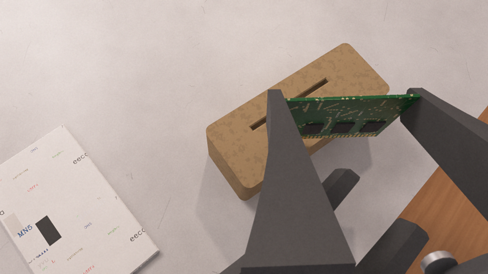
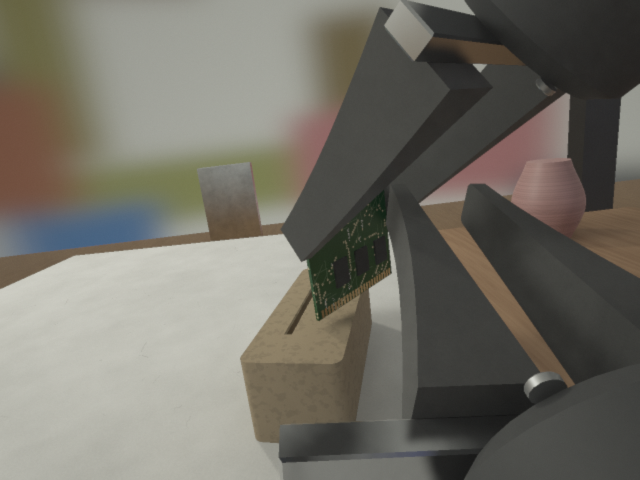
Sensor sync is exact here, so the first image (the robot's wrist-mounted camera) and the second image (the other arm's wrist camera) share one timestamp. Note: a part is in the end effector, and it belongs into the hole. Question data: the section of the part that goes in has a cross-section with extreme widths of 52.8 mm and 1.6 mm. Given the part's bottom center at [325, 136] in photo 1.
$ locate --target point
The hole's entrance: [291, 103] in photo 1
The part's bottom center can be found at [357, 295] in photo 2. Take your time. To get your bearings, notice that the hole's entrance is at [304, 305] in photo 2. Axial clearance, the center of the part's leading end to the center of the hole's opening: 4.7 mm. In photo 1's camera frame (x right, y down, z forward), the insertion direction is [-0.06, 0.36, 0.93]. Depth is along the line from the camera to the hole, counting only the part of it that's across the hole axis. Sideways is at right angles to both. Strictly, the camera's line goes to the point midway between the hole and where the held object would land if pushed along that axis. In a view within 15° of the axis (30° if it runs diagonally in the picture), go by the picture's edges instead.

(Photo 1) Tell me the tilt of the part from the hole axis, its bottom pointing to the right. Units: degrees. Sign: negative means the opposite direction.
+2
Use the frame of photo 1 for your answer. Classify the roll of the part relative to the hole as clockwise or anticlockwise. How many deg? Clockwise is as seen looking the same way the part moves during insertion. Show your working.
Across its bottom, its midline runs from [275, 138] to [374, 135]
Matched to the hole, that would run from [285, 165] to [362, 110]
So it's rolled about 34° clockwise
Final answer: clockwise, 34°
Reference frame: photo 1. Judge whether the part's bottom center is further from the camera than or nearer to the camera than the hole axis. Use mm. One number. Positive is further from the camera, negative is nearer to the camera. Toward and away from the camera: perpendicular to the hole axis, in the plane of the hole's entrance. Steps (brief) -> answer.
Photo 1: bottom at [325, 136], hole at [291, 103]
Photo 2: bottom at [357, 295], hole at [304, 305]
Let g be the gap along the axis, d the offset away from photo 1's camera, and s the offset to the right in photo 1
s ≈ 24.4 mm
In photo 1 it looks -9.3 mm out along the axis: 0.49 g + 0.87 d - 0.12 s = -9.3
In photo 2 it looks 1.2 mm out along the axis: 0.91 g + 0.4 d + 0.04 s = 1.2
Solving: g = 4.6 mm, d = -9.9 mm
Final answer: -9.9
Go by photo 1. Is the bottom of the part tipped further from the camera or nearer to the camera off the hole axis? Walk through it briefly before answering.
If it were straight, the part would be seen about 27° from end-on
It's seen about 23° from end-on
Its top leans 27 - 23 = 4° nearer to the camera, so its bottom points further from the camera
Final answer: further
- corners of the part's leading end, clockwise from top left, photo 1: [275, 137], [374, 133], [375, 136], [275, 139]
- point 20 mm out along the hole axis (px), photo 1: [298, 84]
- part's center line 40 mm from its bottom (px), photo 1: [347, 104]
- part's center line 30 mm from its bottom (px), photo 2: [349, 234]
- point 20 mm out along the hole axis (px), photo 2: [298, 266]
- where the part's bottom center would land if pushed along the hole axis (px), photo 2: [358, 304]
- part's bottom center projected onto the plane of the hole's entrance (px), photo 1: [322, 139]
